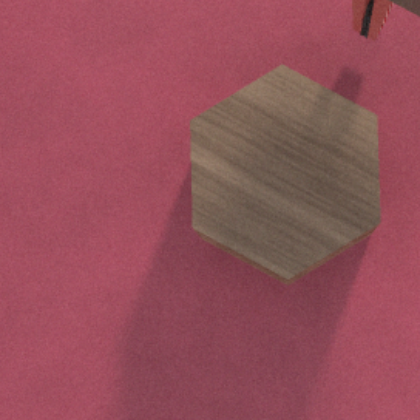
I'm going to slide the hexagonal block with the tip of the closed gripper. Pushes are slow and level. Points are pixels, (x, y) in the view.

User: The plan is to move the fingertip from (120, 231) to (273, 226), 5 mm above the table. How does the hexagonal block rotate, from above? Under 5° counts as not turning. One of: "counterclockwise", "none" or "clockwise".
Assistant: counterclockwise
